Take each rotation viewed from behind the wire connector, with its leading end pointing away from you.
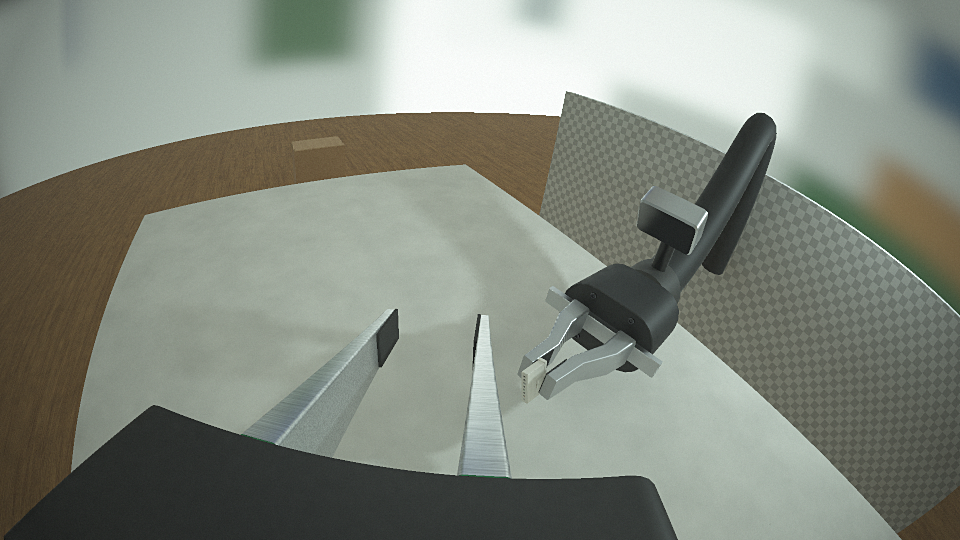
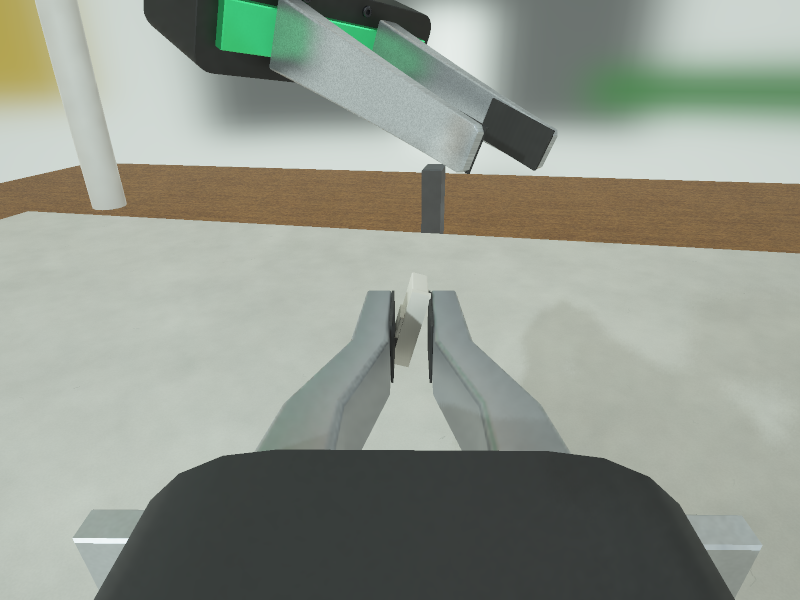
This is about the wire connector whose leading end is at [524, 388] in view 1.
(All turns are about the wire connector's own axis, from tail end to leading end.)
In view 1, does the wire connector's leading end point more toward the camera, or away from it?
toward
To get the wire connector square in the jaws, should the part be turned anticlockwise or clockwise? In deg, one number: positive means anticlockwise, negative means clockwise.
15
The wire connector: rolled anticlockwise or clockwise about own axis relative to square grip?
clockwise
